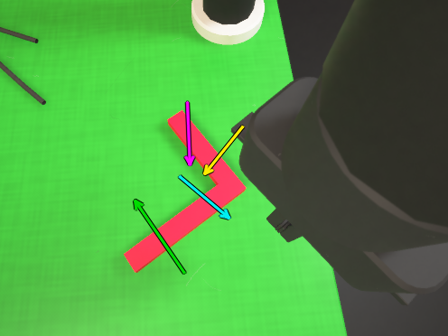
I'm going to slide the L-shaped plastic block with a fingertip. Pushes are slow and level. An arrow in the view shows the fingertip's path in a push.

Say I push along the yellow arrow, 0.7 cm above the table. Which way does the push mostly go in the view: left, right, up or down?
down

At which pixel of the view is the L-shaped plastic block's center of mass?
(192, 189)

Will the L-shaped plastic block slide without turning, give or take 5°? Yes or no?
Yes
